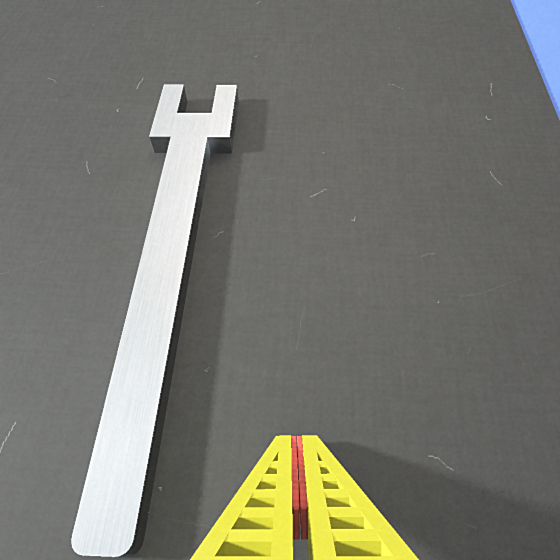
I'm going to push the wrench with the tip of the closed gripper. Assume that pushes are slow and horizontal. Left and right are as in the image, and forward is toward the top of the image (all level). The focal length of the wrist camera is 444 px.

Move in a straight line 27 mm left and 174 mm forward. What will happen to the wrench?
It slides along with almost no turn.
